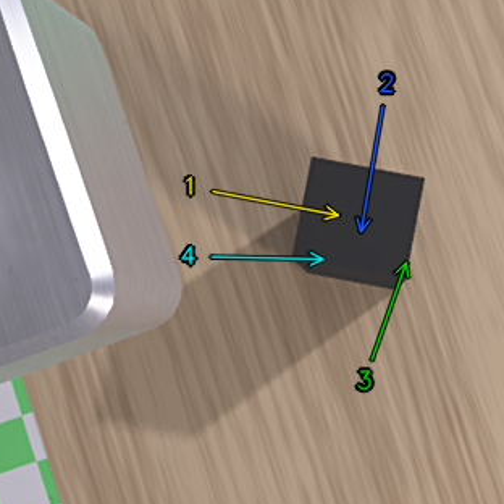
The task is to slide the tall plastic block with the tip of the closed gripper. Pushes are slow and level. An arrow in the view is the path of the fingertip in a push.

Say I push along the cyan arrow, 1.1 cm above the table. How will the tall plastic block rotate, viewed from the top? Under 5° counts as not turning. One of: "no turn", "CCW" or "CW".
CCW
